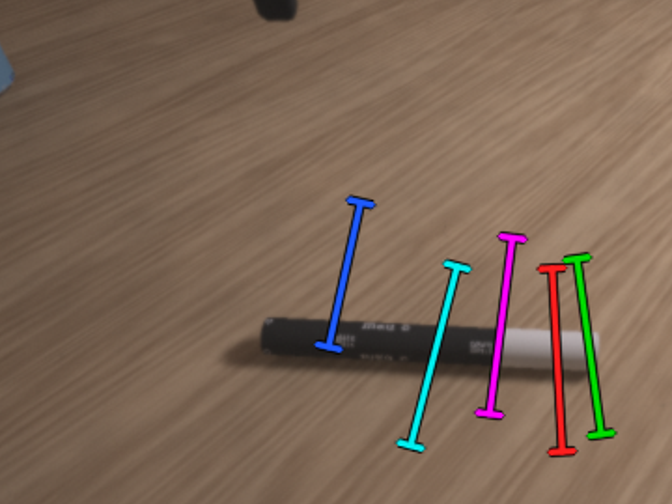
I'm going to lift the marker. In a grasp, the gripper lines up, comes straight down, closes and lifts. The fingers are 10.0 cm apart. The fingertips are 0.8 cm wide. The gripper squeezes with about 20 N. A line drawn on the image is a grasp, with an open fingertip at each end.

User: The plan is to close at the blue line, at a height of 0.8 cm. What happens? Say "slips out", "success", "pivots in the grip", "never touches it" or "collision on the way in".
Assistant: collision on the way in
